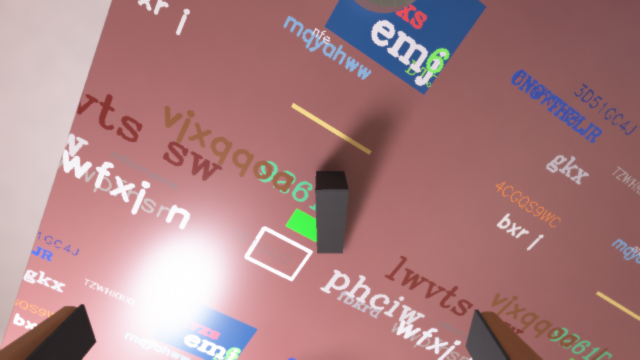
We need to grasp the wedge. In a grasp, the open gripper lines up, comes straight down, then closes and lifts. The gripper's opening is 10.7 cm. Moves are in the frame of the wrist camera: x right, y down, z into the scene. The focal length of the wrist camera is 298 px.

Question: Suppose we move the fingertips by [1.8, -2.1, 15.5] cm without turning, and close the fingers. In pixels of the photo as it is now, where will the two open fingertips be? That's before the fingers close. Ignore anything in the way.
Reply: [262, 203] and [395, 205]

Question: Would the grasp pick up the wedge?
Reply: Yes

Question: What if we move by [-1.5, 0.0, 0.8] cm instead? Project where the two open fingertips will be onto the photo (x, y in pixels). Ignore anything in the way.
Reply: [61, 311] and [407, 315]

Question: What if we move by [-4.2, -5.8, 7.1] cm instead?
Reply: [115, 146] and [320, 150]

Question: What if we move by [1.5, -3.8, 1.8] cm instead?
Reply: [175, 187] and [486, 192]

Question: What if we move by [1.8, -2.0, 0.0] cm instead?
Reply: [154, 253] and [531, 258]

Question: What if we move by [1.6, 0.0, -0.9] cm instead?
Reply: [125, 341] and [551, 346]
